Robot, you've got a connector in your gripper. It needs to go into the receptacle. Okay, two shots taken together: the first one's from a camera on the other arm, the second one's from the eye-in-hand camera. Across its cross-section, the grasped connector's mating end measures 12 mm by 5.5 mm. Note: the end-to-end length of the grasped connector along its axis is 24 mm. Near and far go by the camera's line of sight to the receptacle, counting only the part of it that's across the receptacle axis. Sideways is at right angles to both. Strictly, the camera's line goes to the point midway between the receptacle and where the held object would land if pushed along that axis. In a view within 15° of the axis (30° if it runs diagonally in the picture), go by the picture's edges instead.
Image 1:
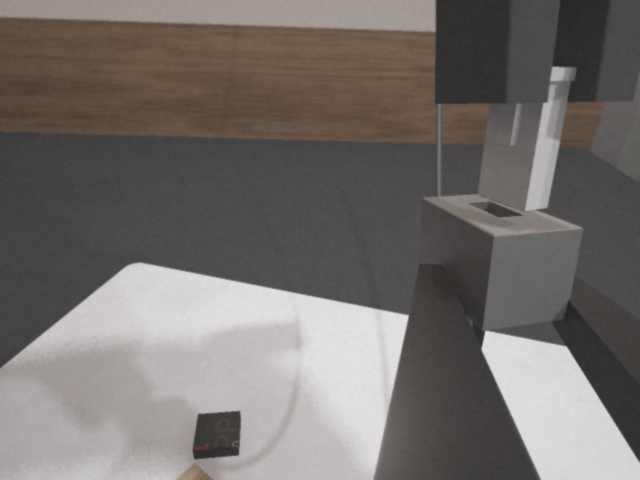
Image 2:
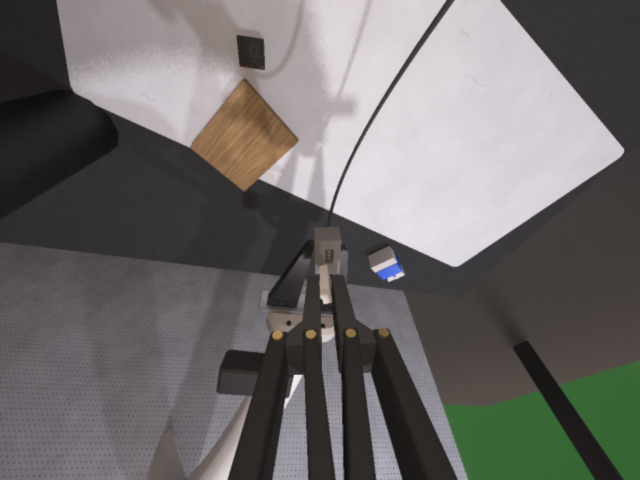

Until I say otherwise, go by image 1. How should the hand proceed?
Turn the connector 11° clockwise, as seen from its tail end. Shift the connector 2.9 mm left and 10.1 mm away from the camera. Then slide it straight in.
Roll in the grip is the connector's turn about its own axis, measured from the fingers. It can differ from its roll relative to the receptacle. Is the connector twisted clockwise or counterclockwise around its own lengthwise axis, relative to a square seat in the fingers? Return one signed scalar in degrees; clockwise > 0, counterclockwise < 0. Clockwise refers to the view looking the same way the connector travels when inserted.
-11
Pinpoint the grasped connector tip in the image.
(510, 202)
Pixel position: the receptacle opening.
(494, 209)
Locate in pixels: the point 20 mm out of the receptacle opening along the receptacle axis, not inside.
(505, 112)
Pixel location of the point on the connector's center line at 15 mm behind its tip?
(523, 121)
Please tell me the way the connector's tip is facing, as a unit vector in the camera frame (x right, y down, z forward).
[0.00, 0.93, 0.37]
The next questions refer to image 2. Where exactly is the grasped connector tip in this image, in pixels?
(324, 271)
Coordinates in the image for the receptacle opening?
(329, 256)
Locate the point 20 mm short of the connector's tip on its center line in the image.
(326, 291)
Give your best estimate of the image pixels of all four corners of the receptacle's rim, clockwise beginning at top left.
(325, 249), (333, 249), (333, 263), (325, 263)
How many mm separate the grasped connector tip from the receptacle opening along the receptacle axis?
4.1 mm
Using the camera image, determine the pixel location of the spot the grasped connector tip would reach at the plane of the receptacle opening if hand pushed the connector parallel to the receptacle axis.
(324, 267)
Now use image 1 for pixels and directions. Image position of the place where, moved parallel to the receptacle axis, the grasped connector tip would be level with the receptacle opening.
(507, 222)
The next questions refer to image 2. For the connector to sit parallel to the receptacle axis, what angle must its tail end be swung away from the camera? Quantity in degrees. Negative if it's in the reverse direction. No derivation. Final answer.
-2
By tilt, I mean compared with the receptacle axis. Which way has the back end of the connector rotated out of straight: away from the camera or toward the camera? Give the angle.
Away from the camera, 2°
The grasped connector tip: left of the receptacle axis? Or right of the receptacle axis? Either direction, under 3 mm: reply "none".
left
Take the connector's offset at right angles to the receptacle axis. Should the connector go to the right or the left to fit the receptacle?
It should go to the right.
